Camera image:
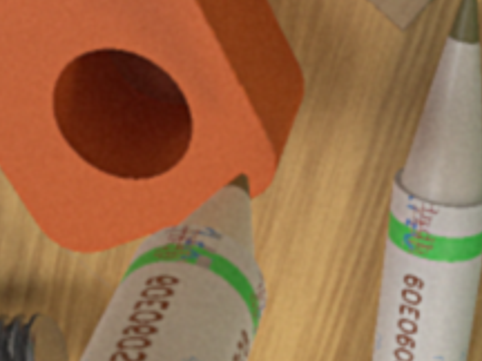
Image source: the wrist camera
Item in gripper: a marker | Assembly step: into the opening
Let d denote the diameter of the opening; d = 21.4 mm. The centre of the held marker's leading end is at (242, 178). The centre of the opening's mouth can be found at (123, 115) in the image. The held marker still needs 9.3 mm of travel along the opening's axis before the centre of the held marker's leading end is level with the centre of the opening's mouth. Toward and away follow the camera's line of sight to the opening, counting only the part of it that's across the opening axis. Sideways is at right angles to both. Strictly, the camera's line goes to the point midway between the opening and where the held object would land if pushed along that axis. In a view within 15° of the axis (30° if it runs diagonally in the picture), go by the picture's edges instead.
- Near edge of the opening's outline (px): (150, 59)
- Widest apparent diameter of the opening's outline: 149 px
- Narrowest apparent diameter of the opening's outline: 121 px
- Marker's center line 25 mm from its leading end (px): (213, 249)
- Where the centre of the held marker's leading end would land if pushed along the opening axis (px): (252, 155)
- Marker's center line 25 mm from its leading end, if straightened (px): (213, 249)
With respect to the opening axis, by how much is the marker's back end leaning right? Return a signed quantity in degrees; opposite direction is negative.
0
